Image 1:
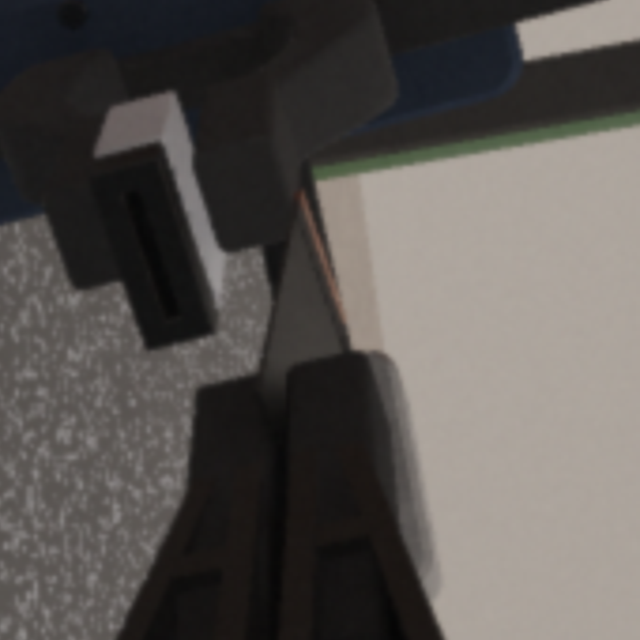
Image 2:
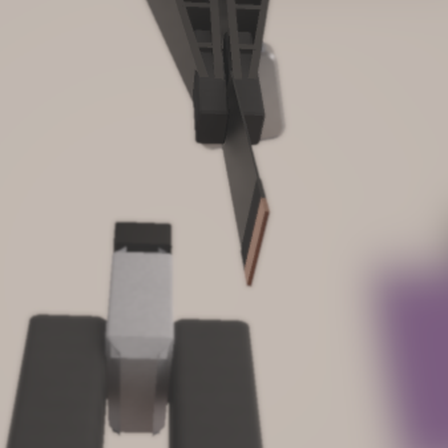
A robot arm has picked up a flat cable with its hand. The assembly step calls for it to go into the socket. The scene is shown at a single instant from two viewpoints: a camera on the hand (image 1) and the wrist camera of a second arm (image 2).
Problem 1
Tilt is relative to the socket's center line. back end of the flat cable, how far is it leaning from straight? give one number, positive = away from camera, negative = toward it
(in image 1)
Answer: -7°
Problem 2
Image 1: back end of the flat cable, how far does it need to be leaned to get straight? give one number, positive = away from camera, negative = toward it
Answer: +7°
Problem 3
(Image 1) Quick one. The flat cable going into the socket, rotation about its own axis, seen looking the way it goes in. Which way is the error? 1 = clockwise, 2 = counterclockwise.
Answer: 2
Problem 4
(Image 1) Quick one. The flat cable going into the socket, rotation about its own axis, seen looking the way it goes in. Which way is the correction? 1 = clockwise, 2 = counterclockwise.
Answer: 1
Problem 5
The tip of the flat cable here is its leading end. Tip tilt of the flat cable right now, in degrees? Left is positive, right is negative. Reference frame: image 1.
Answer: -4°
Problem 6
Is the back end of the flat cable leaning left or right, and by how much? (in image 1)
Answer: Left, 4°
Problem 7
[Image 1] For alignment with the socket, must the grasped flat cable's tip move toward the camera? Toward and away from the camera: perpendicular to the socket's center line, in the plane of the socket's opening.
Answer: no
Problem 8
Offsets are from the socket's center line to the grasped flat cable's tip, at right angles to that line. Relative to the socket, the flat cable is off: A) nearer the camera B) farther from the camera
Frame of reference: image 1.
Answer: A
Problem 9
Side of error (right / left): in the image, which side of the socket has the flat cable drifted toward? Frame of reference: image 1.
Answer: Right
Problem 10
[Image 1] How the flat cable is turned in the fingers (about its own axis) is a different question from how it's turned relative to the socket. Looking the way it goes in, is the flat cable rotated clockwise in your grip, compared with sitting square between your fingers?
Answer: No
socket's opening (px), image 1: (152, 257)
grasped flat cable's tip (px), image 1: (320, 253)
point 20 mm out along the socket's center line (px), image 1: (133, 342)
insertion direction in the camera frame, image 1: [0.01, -0.30, 0.95]
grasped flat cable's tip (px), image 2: (257, 250)
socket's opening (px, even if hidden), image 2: (141, 272)
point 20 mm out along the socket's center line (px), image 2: (144, 193)
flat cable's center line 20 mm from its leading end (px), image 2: (243, 186)
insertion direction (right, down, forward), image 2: [0.00, 0.74, -0.68]
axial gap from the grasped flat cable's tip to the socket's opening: 2.4 mm
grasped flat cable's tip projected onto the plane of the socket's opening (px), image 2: (259, 261)
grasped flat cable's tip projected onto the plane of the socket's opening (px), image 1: (320, 244)
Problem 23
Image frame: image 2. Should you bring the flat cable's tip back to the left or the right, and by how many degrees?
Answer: The left, 2°
